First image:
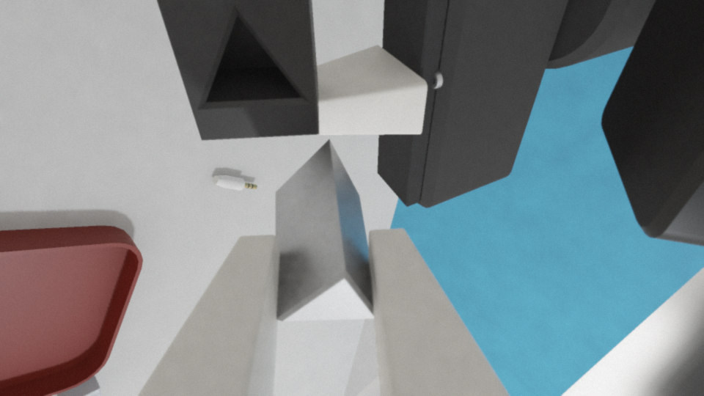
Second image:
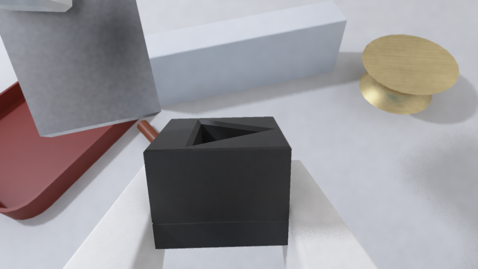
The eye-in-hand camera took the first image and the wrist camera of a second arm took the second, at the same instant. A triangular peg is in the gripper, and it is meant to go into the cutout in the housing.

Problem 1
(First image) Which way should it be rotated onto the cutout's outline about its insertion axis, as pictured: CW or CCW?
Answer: CCW

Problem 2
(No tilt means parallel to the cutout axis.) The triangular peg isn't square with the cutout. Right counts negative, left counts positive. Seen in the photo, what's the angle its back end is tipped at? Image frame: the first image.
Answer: -4°

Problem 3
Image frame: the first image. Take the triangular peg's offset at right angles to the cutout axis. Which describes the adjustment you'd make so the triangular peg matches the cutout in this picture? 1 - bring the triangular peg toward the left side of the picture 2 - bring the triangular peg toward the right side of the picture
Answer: 1

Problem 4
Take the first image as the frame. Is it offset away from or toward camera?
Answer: Away

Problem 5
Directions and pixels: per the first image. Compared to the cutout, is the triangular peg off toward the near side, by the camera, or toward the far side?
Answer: Toward the far side, 18 mm.

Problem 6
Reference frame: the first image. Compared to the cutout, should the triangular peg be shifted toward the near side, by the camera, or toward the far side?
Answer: Toward the near side, 18 mm.

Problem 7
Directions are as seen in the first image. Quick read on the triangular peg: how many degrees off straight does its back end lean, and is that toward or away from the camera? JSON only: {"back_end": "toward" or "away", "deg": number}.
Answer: {"back_end": "away", "deg": 6}
